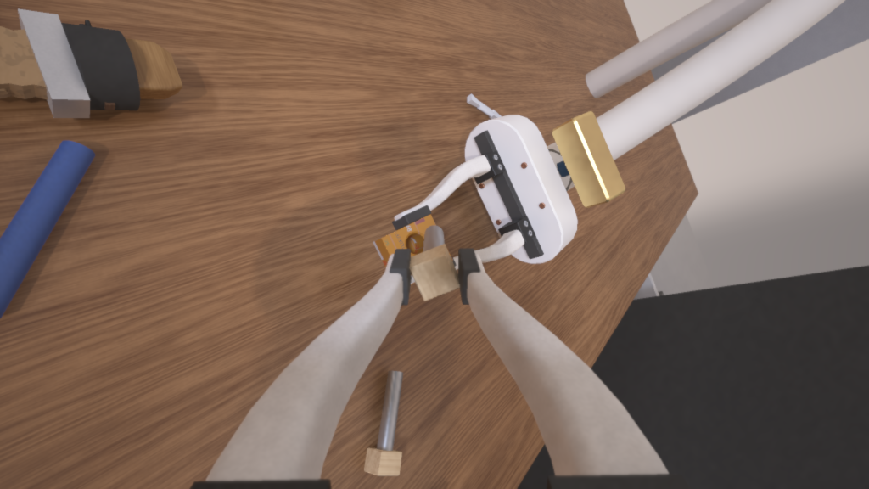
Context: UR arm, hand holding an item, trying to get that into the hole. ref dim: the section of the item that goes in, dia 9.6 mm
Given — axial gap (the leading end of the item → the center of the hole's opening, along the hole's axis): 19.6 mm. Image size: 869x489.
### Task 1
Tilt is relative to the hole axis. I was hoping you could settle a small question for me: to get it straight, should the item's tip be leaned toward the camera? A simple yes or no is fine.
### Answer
Yes
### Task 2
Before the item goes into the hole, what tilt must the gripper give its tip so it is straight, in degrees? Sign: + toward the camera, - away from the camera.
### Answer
+30°
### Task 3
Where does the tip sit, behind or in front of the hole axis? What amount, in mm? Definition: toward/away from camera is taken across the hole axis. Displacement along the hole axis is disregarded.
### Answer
behind, 2.8 mm
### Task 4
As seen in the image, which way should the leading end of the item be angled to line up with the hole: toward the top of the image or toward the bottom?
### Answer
bottom
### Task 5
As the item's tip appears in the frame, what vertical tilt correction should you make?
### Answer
Tip tilted down
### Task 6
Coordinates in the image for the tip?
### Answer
x=434, y=234
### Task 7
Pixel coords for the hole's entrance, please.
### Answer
x=416, y=243
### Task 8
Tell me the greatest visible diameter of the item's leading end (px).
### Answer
19 px
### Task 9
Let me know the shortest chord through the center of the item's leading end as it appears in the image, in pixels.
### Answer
18 px
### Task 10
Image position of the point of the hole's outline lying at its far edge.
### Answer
x=425, y=240
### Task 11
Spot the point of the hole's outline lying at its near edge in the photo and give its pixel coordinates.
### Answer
x=407, y=246
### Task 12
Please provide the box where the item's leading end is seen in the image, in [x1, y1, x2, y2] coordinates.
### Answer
[424, 225, 443, 243]
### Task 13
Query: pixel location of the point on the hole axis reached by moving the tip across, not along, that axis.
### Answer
x=430, y=239
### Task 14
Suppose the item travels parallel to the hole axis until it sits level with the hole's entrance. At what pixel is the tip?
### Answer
x=419, y=239
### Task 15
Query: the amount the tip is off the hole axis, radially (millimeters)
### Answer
3.2 mm
